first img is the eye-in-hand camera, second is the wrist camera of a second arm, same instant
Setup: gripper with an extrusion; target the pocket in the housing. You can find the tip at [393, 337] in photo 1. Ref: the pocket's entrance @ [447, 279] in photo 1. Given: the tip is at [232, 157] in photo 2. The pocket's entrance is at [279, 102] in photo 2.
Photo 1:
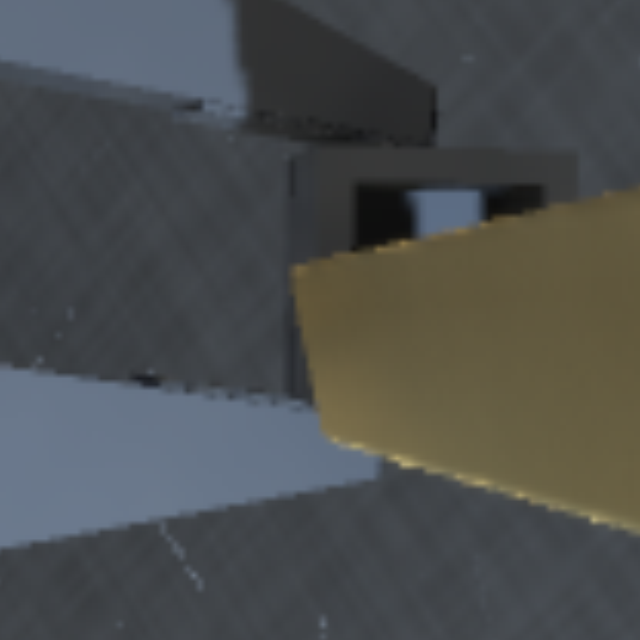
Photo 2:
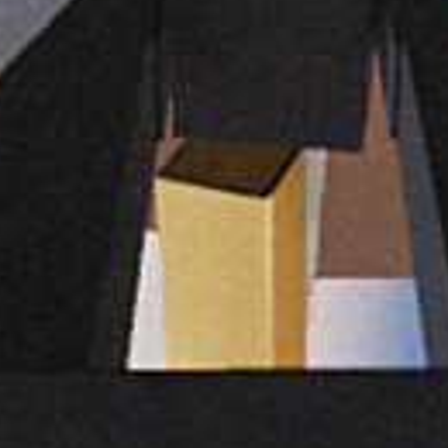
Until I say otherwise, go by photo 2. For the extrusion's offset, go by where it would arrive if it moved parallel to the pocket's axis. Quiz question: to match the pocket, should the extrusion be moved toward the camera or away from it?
Away from it
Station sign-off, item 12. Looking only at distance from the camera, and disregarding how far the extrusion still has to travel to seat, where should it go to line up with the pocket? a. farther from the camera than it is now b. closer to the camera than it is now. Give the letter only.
a
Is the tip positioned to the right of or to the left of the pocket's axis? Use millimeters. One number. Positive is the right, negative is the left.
-5.7
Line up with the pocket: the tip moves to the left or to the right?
right
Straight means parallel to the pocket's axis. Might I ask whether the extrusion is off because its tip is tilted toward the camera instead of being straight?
Yes
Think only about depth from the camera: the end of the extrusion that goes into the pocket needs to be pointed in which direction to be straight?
Away from the camera
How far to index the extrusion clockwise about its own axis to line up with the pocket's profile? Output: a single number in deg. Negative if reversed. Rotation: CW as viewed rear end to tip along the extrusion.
12
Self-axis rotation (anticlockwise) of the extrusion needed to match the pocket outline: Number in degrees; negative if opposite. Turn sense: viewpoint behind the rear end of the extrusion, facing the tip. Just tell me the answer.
-12
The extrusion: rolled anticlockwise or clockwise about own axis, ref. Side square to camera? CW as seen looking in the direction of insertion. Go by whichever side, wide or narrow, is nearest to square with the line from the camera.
anticlockwise
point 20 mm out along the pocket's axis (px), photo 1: [489, 280]
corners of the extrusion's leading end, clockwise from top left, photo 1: [288, 267], [462, 232], [497, 407], [324, 444]
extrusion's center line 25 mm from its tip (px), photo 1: [452, 337]
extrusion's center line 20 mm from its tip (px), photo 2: [236, 292]
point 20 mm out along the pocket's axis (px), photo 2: [275, 239]
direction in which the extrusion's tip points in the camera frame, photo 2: [-0.01, -0.94, -0.34]
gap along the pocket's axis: 5.4 mm
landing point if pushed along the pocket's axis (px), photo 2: [233, 118]
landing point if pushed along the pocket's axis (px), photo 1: [385, 336]
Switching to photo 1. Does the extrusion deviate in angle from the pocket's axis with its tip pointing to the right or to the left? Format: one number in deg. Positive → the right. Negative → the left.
-2
